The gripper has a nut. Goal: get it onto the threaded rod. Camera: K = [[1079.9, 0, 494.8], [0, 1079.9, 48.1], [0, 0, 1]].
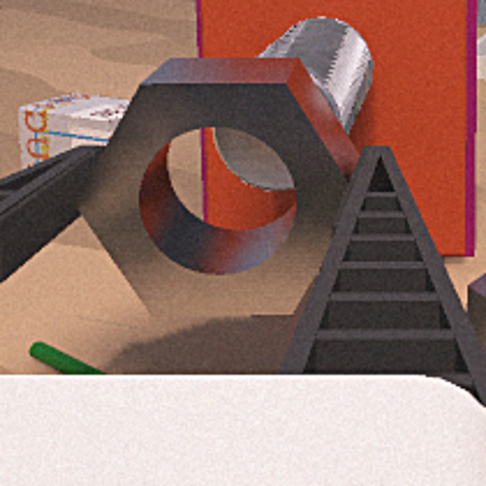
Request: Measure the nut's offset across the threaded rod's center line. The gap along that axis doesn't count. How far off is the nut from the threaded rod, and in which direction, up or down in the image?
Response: 6.0 mm down
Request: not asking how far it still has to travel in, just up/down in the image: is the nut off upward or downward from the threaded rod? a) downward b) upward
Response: a
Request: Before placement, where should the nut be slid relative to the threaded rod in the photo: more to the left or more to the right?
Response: It should be slid more to the right.
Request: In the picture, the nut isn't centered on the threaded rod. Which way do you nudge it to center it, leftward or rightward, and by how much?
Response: Rightward, 6.7 mm
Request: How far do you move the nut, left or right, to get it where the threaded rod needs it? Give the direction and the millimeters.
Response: 6.7 mm right
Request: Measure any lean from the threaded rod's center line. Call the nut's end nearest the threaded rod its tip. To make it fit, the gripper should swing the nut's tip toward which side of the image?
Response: Right
